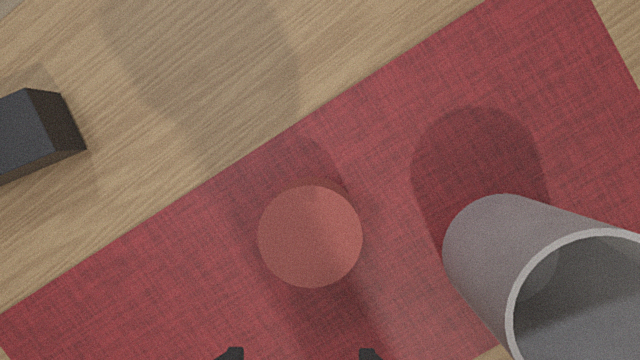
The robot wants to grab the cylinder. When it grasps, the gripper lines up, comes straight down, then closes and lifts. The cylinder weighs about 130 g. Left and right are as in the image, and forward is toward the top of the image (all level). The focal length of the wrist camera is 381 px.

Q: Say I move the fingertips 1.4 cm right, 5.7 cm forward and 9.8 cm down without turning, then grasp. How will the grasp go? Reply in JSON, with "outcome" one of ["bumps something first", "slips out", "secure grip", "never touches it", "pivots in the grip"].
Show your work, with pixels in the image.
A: Open fingertips: (298, 178) and (369, 178)
Their height above the table: 3.1 cm
Way in: a finger hits the cylinder at (295, 187).
Answer: {"outcome": "bumps something first"}
